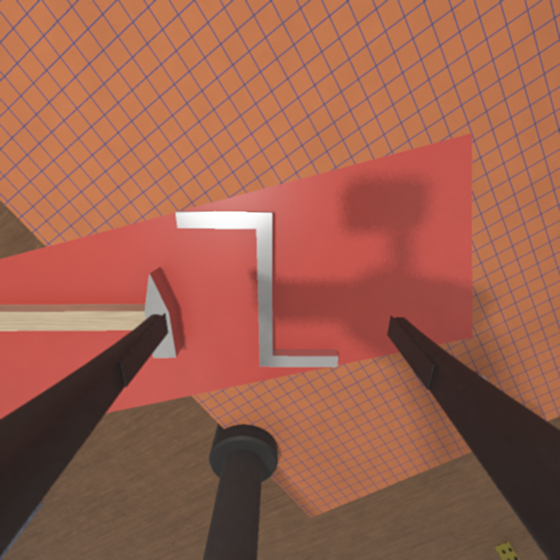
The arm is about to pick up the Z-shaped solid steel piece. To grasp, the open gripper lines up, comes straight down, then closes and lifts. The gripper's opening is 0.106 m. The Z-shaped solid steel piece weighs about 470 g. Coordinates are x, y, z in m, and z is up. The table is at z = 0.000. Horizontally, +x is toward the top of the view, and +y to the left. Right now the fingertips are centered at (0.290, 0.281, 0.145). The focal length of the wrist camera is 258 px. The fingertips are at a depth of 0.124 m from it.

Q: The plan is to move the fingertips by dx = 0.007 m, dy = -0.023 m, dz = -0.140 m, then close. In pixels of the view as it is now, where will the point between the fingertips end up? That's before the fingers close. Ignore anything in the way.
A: (302, 247)

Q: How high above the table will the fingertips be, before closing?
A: 0.006 m

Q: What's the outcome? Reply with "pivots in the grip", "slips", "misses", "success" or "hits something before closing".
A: pivots in the grip

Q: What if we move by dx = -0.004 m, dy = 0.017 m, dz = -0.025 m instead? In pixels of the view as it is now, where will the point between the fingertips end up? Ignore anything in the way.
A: (249, 308)

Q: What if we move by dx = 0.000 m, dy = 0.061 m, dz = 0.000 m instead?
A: (151, 324)
